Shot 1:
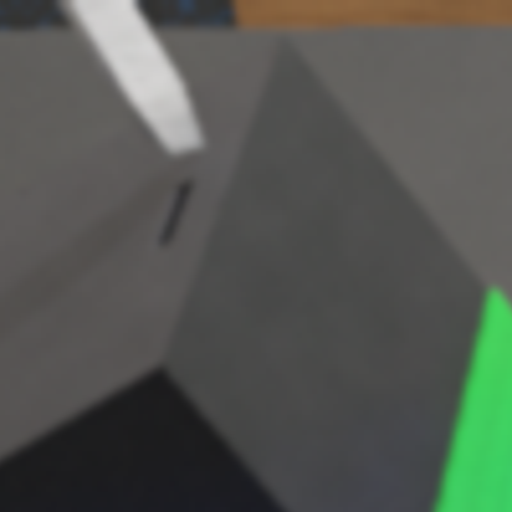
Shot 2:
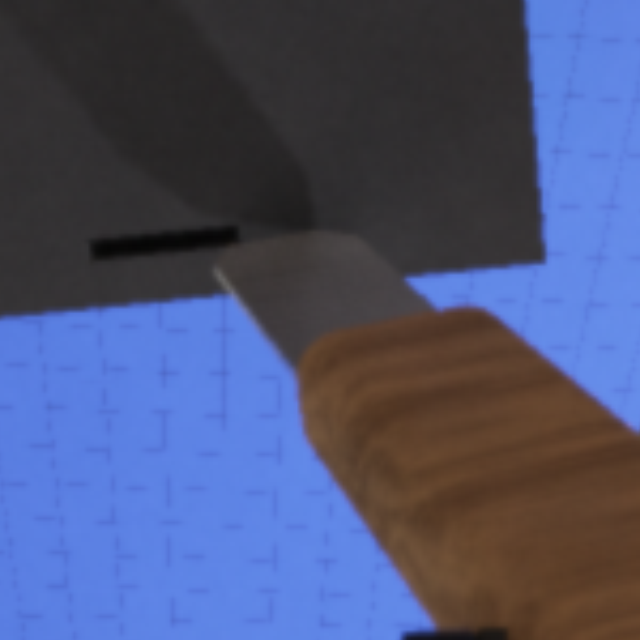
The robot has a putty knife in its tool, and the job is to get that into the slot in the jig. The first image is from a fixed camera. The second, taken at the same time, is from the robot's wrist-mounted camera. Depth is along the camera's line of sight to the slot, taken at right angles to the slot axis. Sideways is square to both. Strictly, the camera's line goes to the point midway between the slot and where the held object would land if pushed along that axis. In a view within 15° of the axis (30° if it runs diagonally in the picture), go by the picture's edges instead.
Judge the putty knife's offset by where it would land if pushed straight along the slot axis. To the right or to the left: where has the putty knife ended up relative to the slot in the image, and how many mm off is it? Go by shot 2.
To the right, 15.5 mm
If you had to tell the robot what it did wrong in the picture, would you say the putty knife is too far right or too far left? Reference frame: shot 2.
I'd say it's too far right.
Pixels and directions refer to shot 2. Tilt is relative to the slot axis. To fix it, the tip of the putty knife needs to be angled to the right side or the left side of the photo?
It needs to be angled to the right side.
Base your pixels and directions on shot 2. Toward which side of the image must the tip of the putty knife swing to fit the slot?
Right
